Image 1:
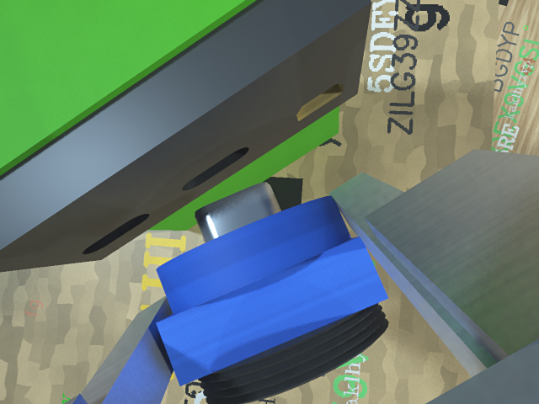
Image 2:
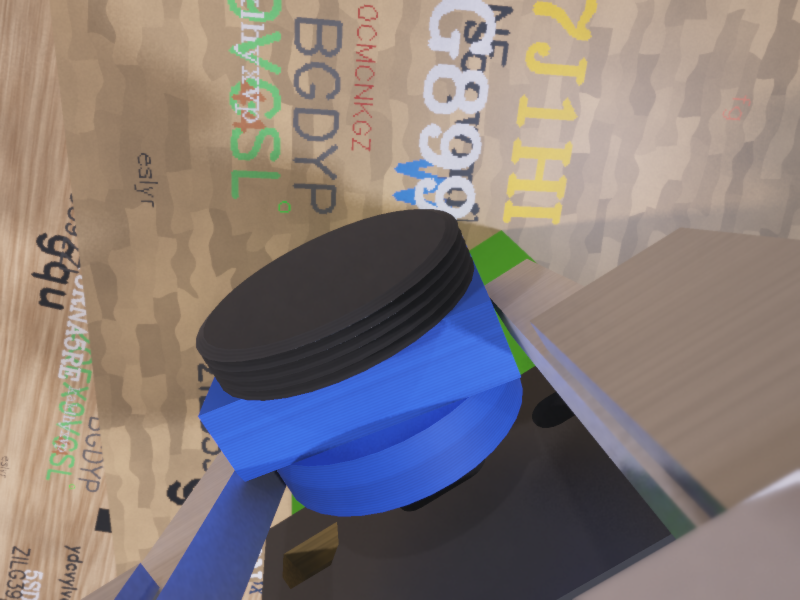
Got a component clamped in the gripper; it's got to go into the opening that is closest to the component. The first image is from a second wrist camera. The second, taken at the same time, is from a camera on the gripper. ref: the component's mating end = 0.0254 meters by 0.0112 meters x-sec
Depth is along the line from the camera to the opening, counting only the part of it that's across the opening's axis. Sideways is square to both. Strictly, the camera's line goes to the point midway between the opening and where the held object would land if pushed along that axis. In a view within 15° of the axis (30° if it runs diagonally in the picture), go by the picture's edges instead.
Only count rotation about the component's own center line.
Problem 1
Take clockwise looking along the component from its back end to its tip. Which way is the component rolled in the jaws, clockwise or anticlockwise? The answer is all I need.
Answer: Clockwise
